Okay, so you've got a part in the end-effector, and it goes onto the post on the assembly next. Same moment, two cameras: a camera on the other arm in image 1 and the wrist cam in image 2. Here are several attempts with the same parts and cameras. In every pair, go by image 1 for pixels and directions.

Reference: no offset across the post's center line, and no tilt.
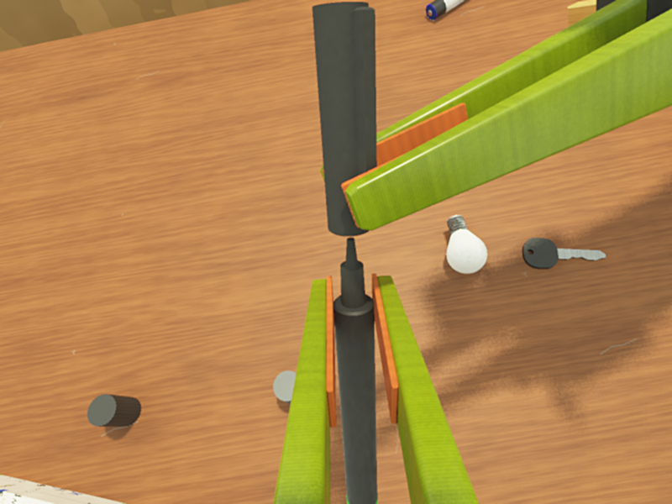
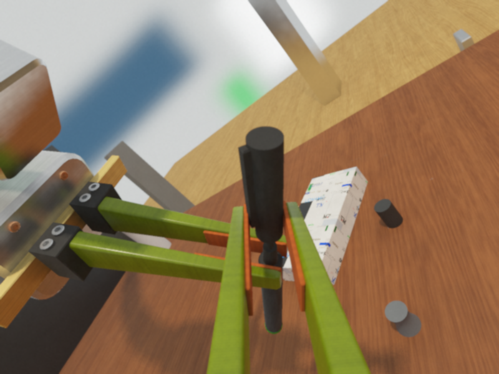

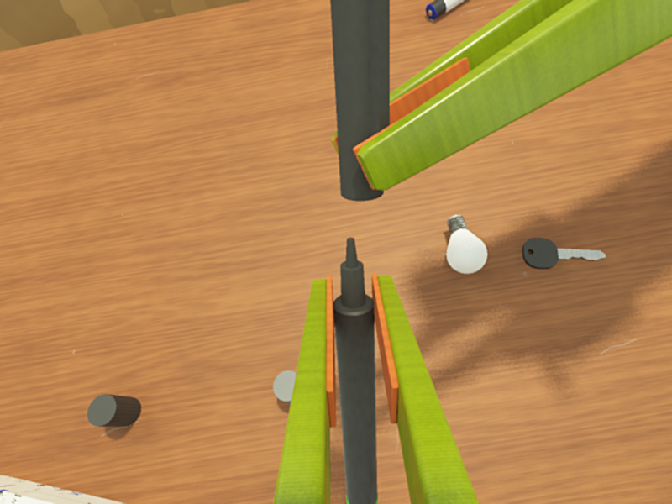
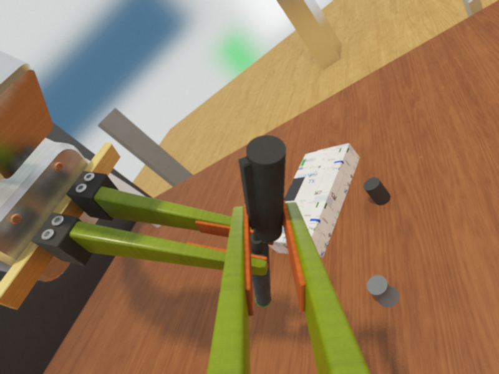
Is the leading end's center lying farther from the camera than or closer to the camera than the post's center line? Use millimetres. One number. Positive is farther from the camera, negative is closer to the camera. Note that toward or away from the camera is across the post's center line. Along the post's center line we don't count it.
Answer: 7.1
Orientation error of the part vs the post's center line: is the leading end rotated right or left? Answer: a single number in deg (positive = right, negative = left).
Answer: 0
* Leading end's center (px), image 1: [362, 194]
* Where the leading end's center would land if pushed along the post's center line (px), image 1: [363, 227]
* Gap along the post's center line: 9.1 mm

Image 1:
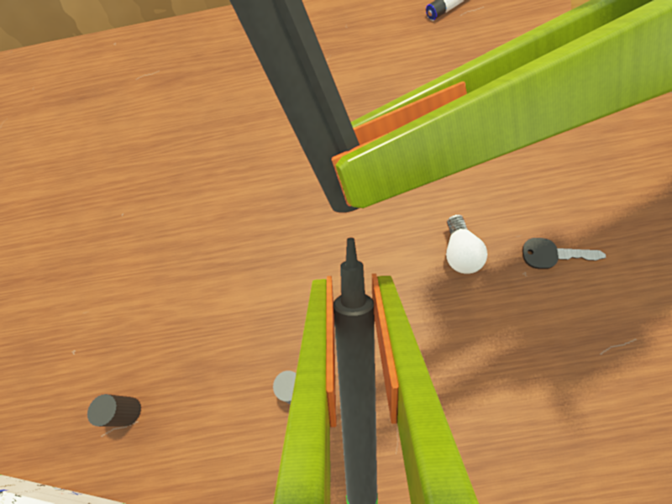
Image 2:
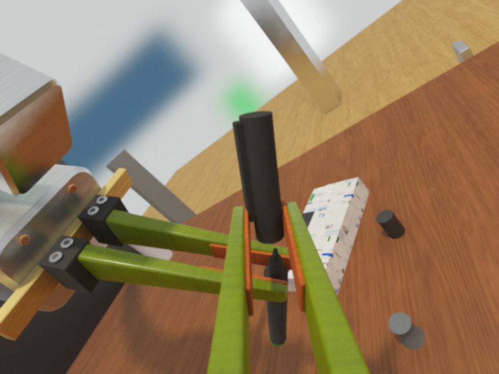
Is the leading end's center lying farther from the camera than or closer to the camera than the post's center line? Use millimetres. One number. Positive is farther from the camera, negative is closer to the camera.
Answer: -1.6
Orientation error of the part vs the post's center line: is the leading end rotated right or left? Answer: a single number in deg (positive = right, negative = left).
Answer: 19
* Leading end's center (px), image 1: [353, 199]
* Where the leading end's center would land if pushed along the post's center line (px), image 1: [355, 241]
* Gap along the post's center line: 10.8 mm

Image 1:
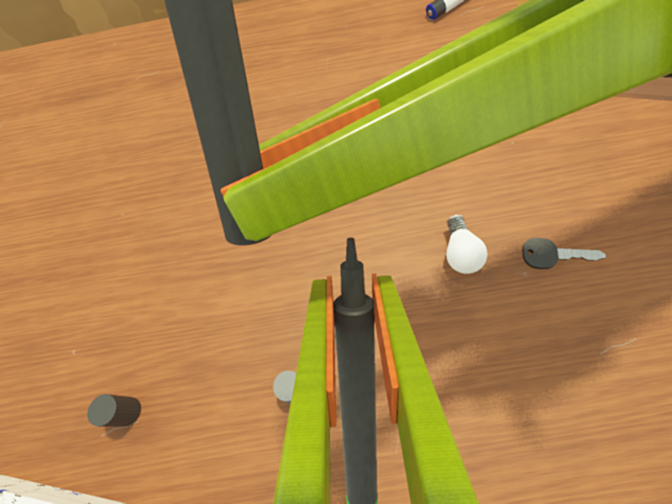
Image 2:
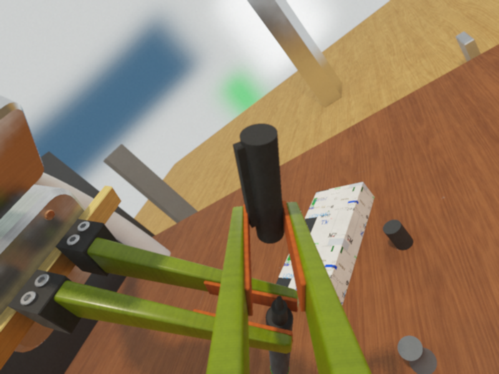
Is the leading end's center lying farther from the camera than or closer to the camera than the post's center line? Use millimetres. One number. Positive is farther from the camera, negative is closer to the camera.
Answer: -5.5
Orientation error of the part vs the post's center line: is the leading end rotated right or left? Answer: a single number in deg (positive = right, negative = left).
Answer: 2
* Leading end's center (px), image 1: [250, 234]
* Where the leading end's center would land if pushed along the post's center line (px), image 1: [254, 258]
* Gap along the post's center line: 6.1 mm

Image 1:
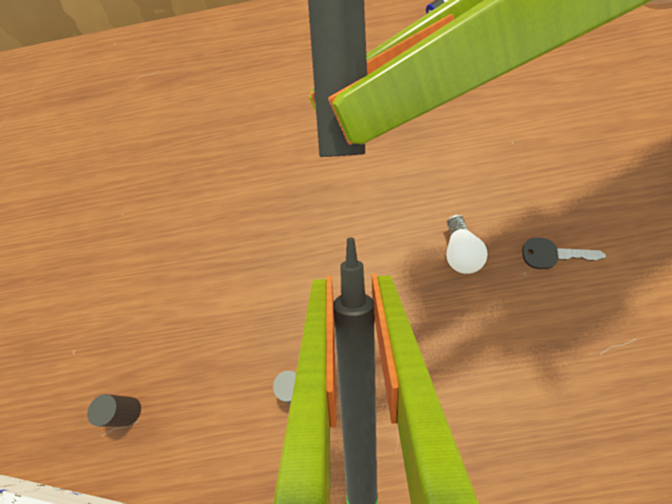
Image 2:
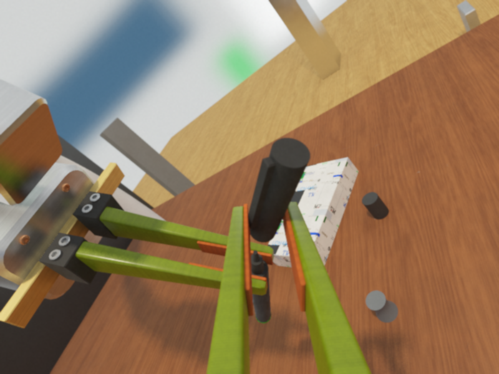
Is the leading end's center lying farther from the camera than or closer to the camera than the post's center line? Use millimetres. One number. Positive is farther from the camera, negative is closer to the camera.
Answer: 3.8
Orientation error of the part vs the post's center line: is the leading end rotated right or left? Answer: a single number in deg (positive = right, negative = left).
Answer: 1
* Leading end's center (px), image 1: [342, 155]
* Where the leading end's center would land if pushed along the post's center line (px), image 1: [346, 233]
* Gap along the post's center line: 19.9 mm
